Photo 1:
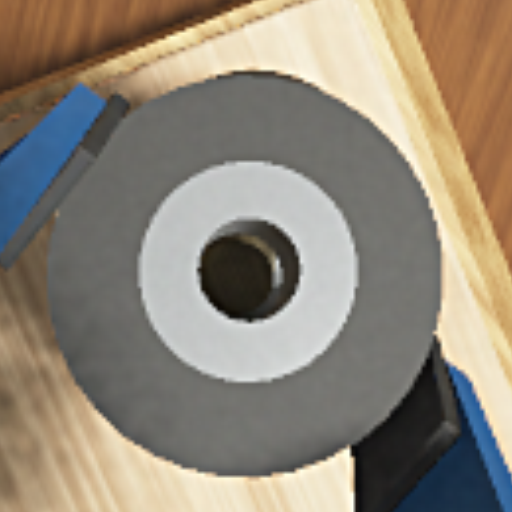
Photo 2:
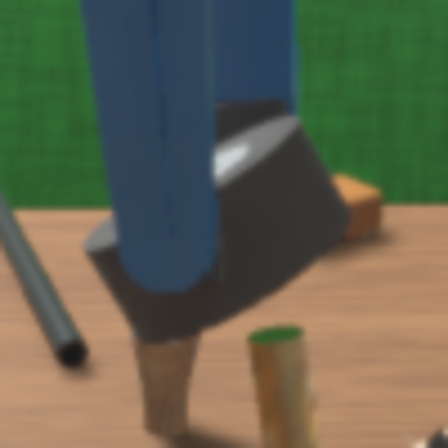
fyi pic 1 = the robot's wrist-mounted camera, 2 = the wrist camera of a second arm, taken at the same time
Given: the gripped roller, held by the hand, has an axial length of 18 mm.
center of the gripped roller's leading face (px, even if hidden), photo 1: (237, 278)
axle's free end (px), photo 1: (235, 277)
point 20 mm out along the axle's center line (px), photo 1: (222, 332)
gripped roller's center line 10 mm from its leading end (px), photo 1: (243, 273)
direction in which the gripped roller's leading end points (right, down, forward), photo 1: [-0.13, 0.21, 0.97]
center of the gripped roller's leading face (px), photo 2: (246, 276)
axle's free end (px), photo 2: (275, 334)
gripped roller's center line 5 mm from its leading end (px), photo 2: (231, 250)
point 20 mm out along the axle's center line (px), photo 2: (257, 215)
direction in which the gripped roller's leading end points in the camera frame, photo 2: [0.51, 0.86, 0.07]
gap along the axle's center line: 10 mm
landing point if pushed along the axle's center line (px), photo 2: (255, 337)
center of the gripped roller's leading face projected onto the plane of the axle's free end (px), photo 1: (242, 253)
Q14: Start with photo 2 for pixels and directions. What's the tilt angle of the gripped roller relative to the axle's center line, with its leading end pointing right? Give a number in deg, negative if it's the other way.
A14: 21.7
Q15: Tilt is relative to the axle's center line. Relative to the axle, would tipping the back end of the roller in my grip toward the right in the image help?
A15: Yes
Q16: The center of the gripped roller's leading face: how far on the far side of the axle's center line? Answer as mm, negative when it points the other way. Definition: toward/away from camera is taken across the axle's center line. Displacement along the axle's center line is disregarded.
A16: 0
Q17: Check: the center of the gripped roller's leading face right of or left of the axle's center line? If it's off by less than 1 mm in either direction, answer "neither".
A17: left
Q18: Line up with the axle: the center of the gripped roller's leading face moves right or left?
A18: right
